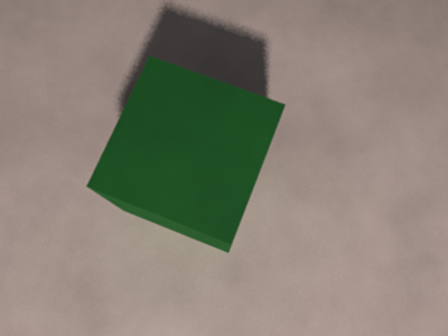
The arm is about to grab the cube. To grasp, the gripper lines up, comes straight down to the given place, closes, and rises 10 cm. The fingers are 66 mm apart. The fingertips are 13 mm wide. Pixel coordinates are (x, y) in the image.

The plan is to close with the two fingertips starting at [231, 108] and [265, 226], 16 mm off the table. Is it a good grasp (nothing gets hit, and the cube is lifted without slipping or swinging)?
No
